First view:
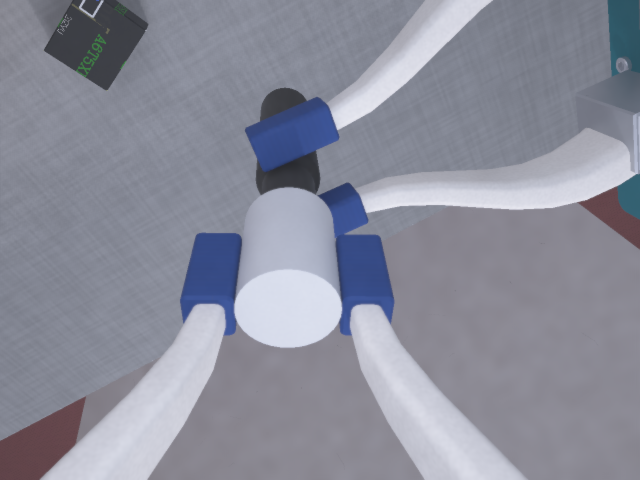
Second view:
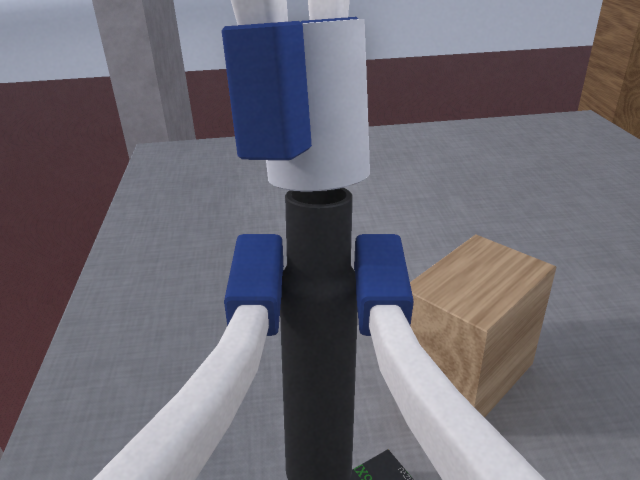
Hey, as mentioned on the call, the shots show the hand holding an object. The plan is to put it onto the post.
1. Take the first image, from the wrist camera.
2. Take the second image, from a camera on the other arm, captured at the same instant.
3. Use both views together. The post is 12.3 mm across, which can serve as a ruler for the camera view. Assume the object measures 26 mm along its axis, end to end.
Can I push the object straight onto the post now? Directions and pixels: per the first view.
Not yet. Swing the object's tail end 4.8° towards the camera, pivoting on its leading end. Then push it straight on.
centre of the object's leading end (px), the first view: [289, 224]
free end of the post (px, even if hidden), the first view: [289, 216]
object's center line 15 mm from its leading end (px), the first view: [288, 270]
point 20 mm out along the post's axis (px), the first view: [292, 270]
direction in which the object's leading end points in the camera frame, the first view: [-0.04, -0.60, 0.80]
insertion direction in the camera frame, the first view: [-0.07, -0.53, 0.85]
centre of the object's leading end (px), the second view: [319, 176]
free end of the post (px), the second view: [318, 194]
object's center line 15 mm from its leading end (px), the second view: [312, 90]
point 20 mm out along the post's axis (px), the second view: [318, 80]
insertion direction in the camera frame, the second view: [0.00, 0.91, 0.42]
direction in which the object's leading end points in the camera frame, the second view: [0.07, 0.93, 0.37]
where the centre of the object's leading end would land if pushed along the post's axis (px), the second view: [319, 194]
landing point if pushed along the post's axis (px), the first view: [288, 216]

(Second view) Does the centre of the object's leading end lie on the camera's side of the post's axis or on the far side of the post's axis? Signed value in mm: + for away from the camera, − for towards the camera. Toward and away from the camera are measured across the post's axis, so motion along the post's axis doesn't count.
0

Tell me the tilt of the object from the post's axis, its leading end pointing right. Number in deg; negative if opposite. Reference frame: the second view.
4.0

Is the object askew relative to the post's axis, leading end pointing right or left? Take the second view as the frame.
right
